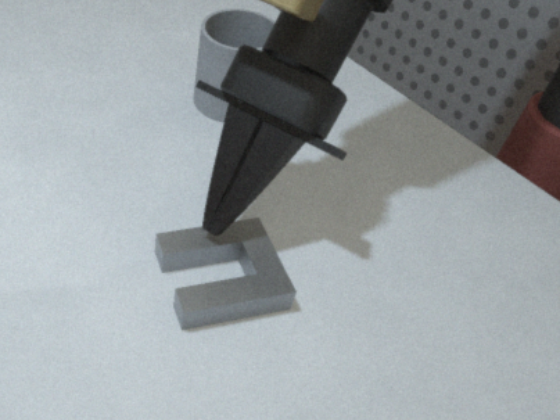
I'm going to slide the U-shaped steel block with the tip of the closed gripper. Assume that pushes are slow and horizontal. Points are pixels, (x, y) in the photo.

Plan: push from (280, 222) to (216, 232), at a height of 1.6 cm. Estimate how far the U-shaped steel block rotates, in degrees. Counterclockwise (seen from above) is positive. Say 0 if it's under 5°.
30
